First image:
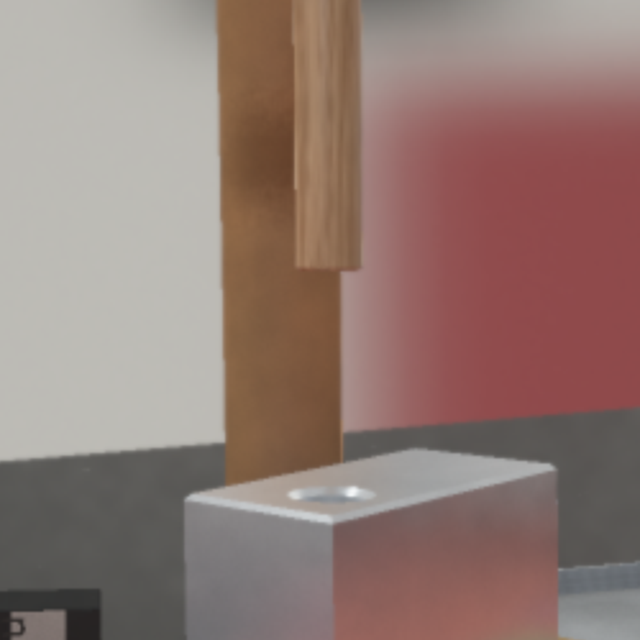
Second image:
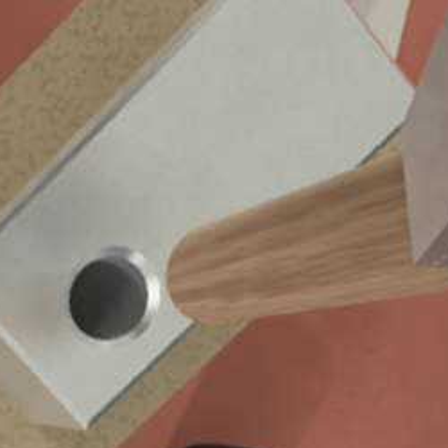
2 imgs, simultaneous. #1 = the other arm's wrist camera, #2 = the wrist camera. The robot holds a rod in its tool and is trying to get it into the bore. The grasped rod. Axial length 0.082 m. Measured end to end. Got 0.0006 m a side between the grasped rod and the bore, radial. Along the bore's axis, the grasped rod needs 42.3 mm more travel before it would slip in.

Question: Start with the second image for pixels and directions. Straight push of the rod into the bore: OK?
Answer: Yes. It's lined up and straight, so slide it straight in.
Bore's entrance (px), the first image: (331, 494)
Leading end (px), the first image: (329, 270)
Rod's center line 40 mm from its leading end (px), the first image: (327, 54)
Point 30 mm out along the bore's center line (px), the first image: (329, 336)
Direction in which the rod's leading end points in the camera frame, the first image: [0.02, 1.00, 0.07]
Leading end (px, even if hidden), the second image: (211, 273)
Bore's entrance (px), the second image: (111, 298)
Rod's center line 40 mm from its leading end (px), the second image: (385, 229)
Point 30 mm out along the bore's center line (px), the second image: (176, 280)
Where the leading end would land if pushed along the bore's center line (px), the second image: (110, 299)
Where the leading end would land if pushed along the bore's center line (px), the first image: (331, 494)
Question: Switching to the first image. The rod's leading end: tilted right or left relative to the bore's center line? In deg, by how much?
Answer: 0°
